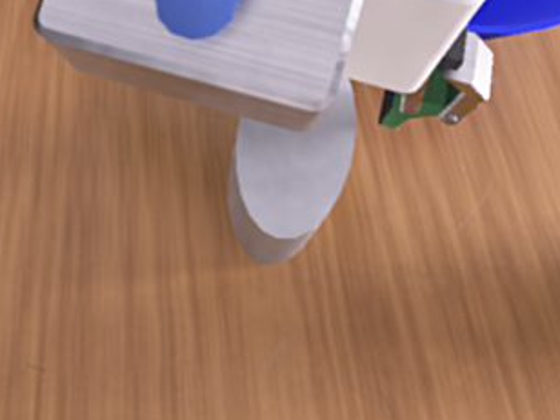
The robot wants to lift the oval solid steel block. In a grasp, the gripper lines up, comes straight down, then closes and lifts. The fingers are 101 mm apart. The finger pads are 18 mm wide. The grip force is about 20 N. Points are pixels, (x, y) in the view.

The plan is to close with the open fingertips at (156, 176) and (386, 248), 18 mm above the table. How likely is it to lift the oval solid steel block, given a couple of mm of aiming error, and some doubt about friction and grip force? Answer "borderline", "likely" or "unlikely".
borderline
